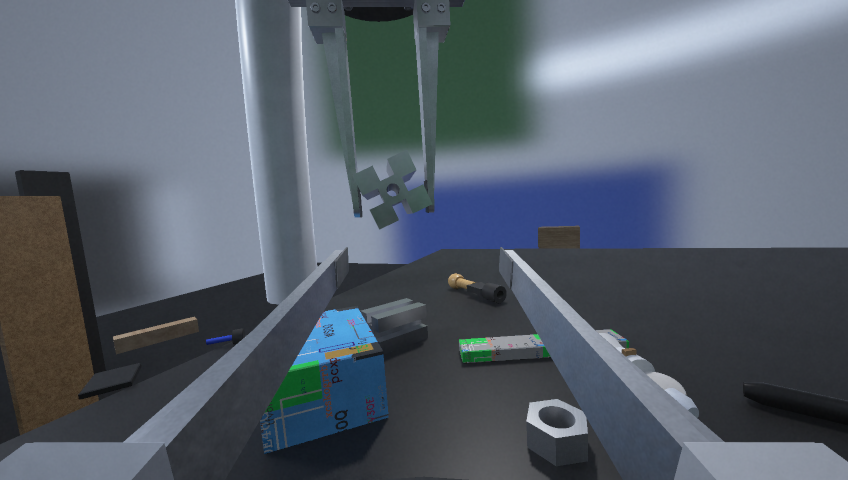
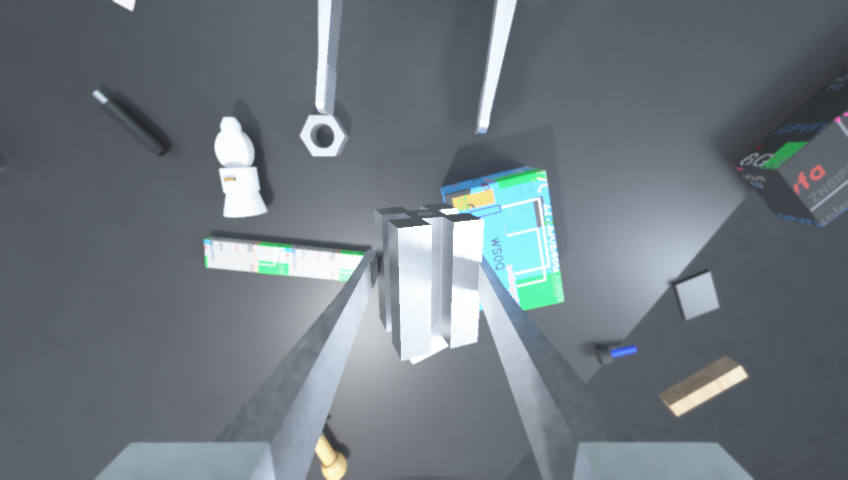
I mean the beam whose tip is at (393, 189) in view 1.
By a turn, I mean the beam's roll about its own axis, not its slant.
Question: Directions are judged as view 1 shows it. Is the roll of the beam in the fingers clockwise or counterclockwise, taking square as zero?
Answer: Counterclockwise

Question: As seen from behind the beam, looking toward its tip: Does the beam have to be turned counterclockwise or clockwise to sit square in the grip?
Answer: Counterclockwise

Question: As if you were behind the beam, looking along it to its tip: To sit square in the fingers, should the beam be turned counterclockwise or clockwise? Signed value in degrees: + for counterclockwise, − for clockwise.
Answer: 22

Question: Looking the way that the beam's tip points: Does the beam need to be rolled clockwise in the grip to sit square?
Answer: No
